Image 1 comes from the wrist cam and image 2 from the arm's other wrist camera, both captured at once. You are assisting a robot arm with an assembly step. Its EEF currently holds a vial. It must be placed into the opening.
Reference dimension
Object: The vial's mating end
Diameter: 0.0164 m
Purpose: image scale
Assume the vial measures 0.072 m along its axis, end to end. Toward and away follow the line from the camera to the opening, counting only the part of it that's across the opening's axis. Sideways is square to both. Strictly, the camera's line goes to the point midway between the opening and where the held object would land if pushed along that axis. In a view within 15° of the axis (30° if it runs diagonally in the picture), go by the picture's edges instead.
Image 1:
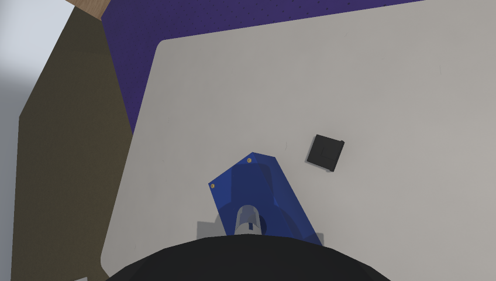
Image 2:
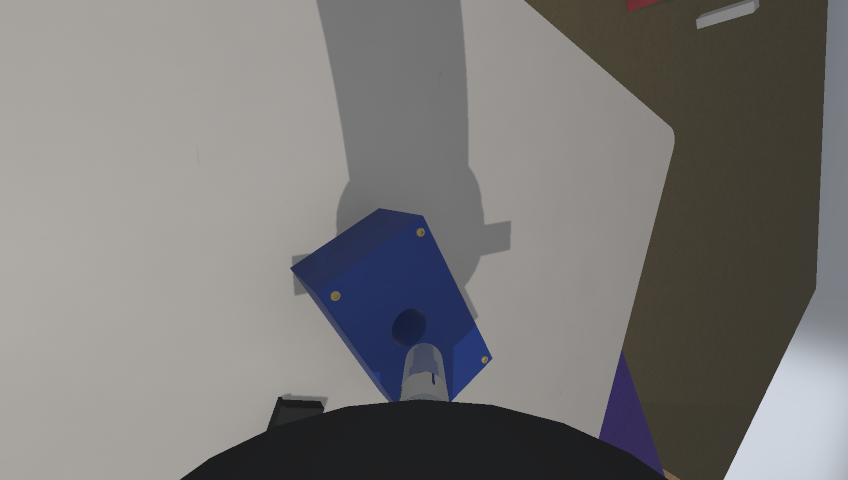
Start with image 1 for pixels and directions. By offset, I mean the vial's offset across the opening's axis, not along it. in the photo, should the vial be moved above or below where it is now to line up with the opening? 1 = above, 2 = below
2

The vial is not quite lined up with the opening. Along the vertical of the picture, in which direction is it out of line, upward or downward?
Upward

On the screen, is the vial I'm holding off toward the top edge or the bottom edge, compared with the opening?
top

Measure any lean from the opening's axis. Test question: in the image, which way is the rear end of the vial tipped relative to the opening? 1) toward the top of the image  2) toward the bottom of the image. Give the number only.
2

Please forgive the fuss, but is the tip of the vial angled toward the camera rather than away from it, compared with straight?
No

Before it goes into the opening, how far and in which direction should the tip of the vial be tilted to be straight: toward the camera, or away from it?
28° toward the camera

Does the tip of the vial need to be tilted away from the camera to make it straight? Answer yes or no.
no
